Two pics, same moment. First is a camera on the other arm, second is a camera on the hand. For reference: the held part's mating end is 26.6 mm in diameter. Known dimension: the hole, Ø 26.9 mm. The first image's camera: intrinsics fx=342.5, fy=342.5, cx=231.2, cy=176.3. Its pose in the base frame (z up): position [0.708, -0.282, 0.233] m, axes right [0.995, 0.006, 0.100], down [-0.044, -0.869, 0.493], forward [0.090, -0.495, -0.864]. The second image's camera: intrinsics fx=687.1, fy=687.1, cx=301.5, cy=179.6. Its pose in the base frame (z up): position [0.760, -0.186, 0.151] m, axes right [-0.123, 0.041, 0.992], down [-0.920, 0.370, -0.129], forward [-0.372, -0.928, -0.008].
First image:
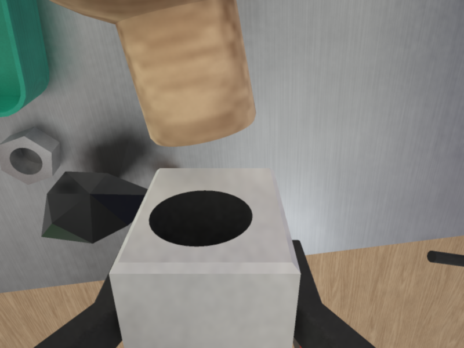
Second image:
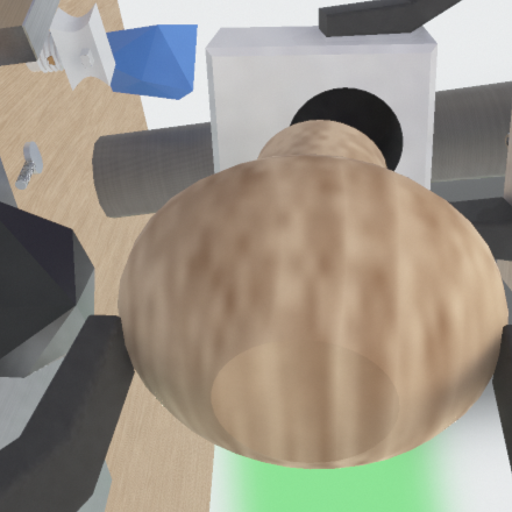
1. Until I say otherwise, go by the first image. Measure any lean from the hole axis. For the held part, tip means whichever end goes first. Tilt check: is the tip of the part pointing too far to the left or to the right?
right
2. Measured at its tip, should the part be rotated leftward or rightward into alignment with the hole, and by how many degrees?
Leftward, 11.2°
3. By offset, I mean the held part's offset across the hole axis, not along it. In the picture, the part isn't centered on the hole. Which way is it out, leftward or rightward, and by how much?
Rightward, 2 mm
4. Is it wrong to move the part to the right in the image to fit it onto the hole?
Yes
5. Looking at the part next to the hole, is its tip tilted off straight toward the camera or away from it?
Its tip is tilted off toward the camera.
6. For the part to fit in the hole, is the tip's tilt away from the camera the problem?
No
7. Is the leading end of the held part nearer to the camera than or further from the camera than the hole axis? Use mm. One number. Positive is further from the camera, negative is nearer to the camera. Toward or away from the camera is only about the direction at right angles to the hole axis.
5
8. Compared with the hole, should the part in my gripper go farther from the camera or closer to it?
It should go closer to the camera.
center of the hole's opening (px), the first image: [201, 214]
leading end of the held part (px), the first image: [204, 128]
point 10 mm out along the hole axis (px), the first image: [199, 180]
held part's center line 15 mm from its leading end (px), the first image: [189, 66]
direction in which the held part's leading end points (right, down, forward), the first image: [0.20, 0.90, 0.39]
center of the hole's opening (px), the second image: [344, 144]
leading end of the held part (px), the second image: [321, 175]
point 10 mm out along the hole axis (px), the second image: [346, 159]
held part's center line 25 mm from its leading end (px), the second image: [315, 255]
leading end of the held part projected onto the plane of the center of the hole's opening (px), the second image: [320, 140]
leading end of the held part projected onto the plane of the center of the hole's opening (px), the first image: [207, 204]
